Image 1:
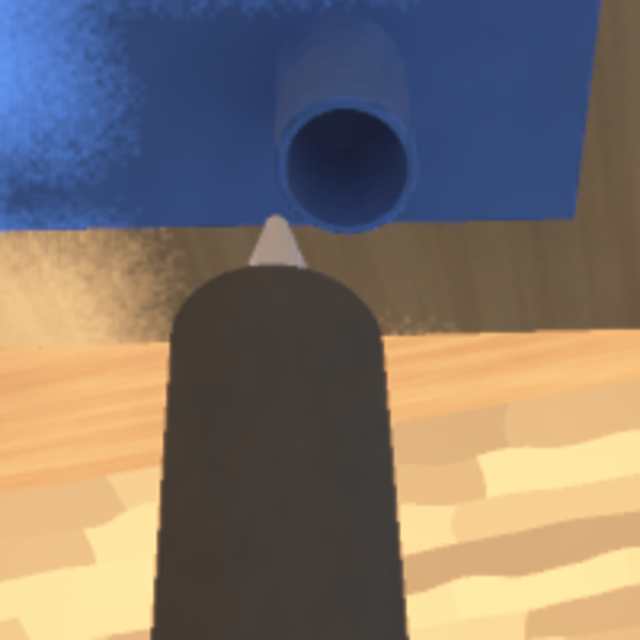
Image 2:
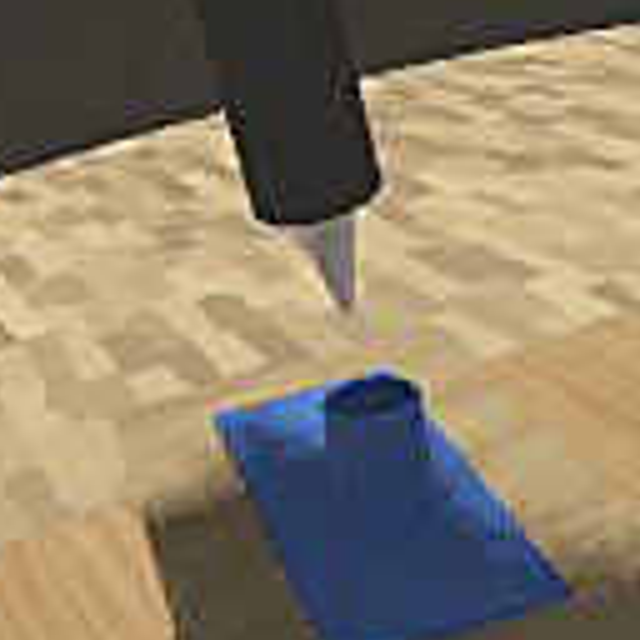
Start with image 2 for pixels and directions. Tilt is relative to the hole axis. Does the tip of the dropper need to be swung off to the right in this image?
No.

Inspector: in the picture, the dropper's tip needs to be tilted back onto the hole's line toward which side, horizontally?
Left

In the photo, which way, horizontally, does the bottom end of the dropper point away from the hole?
Right

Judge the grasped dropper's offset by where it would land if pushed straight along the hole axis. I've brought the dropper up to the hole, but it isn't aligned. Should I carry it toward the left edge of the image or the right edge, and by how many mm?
The right edge, 1.4 mm

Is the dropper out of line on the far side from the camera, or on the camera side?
On the far side from the camera, 7.7 mm.
